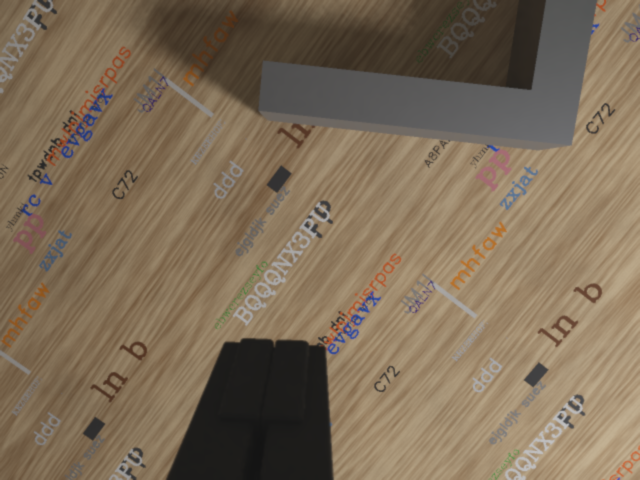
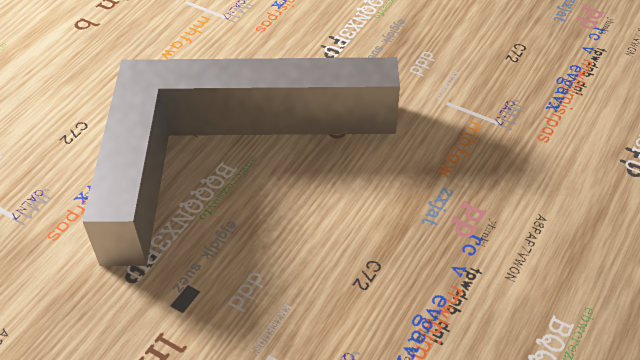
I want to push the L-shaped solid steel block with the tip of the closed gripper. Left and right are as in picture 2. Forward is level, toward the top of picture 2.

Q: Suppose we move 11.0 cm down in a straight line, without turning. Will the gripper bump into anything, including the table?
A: No
